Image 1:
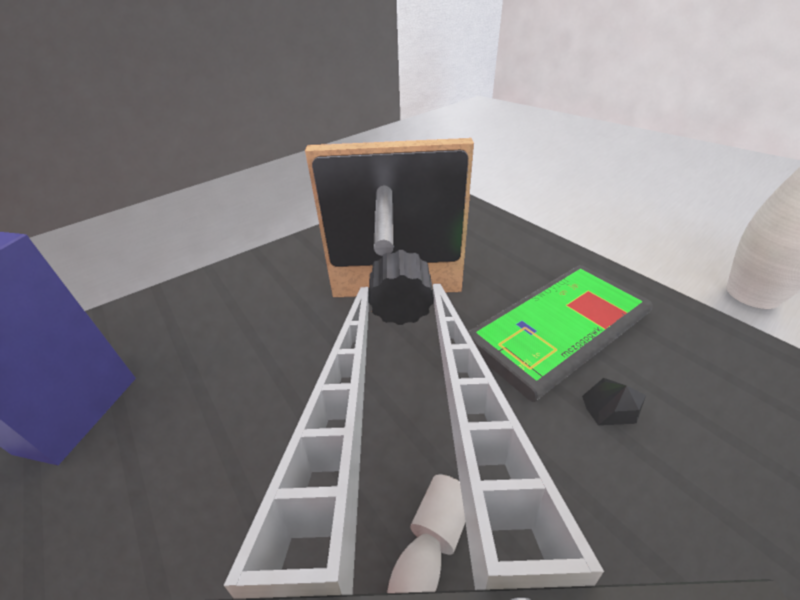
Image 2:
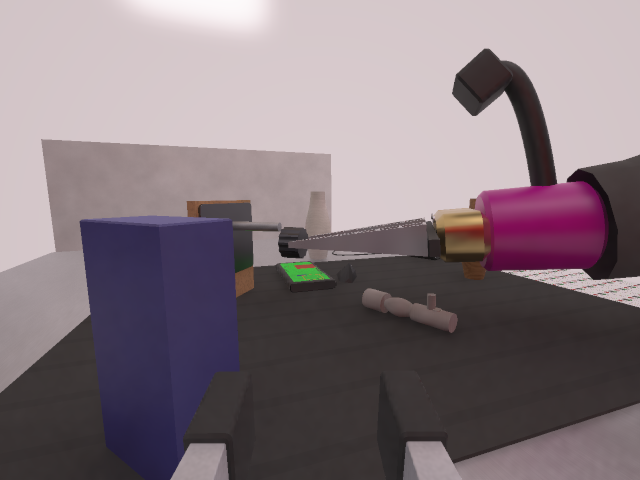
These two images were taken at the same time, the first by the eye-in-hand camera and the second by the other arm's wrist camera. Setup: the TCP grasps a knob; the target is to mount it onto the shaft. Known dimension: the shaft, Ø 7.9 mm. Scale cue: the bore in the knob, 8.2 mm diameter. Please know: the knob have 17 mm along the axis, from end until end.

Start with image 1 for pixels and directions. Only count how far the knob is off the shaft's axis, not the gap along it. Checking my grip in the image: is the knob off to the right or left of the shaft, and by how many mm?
Right, 7 mm
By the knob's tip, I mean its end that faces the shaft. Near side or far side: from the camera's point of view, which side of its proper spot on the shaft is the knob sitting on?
Far side
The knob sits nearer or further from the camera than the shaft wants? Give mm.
Further, 14 mm.
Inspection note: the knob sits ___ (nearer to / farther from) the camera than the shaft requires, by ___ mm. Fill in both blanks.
Farther from, 14 mm
